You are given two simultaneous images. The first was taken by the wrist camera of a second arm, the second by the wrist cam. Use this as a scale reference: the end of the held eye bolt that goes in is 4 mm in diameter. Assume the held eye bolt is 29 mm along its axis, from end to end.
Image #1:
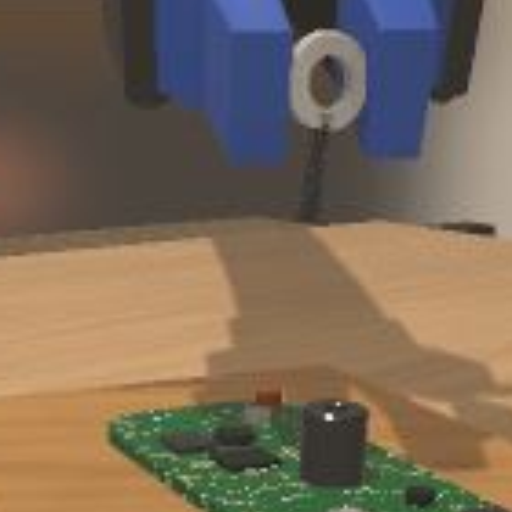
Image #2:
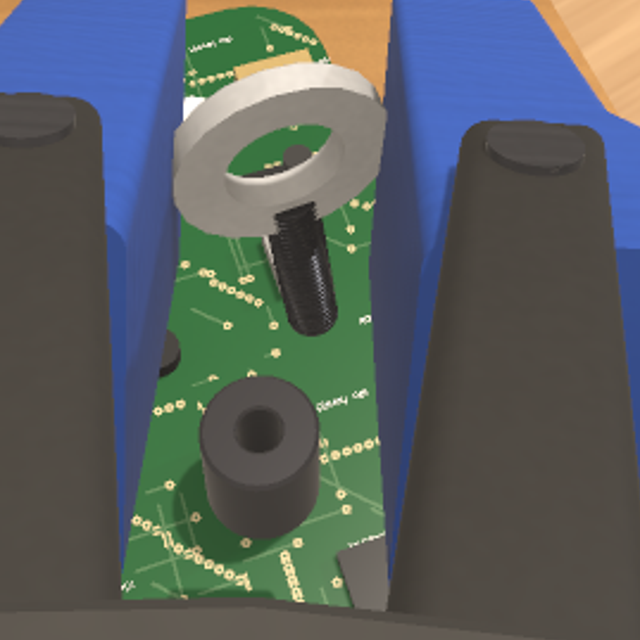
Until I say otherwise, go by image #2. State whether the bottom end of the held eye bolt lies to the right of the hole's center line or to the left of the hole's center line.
right

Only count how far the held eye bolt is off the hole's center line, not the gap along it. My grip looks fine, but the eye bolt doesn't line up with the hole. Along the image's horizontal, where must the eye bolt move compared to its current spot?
To the left of it.

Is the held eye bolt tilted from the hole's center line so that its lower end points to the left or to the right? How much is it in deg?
5.5° right

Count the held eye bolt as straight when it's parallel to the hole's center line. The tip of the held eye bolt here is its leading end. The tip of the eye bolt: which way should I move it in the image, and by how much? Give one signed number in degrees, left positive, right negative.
5.5°

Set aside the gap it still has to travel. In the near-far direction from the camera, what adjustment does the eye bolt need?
Move it farther from the camera.

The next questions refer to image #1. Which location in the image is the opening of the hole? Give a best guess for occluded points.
x=335, y=407

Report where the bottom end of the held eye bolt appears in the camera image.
x=308, y=221

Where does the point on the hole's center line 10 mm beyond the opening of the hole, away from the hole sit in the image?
x=338, y=349

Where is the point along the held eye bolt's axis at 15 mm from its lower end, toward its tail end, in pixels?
x=321, y=124

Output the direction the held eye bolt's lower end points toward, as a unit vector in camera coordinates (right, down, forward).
[-0.13, 0.93, 0.35]

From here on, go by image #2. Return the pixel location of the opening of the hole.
x=259, y=429

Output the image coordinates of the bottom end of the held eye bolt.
x=312, y=314

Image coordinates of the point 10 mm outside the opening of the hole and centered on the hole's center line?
x=255, y=382

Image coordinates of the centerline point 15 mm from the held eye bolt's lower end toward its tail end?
x=290, y=206

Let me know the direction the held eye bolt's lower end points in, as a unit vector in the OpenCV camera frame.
[0.09, 0.66, 0.75]

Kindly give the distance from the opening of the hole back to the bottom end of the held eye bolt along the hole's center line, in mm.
30.5

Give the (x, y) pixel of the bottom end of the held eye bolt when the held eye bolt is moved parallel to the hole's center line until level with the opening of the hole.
x=313, y=474

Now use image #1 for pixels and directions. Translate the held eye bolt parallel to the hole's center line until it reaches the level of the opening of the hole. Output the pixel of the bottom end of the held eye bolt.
x=300, y=401
